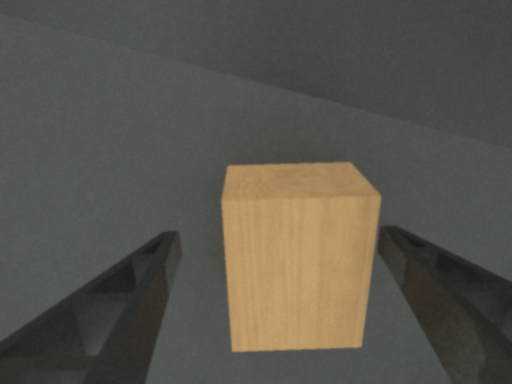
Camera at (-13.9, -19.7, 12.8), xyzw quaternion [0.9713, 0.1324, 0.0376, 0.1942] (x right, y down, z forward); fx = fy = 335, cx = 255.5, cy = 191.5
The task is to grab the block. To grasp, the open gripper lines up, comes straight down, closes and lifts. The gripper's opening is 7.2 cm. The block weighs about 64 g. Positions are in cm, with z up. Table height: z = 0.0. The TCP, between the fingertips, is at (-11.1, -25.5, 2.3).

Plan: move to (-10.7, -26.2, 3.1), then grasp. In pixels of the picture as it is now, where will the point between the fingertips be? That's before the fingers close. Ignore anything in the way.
(288, 271)

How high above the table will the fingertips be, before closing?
3.1 cm

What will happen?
It's held firmly, and lifts cleanly.

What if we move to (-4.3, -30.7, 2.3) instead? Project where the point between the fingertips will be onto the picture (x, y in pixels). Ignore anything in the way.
(390, 372)

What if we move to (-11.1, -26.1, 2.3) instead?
(275, 255)
